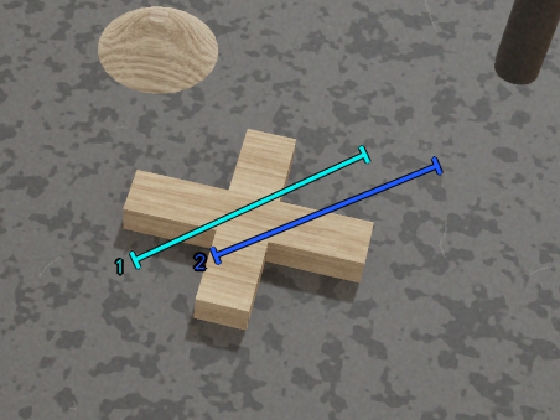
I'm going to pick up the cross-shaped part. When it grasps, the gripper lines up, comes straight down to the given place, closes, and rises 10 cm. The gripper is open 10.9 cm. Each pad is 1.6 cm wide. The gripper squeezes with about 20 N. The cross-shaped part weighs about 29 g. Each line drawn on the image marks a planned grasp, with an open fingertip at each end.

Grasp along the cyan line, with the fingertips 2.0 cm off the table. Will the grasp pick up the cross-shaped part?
No
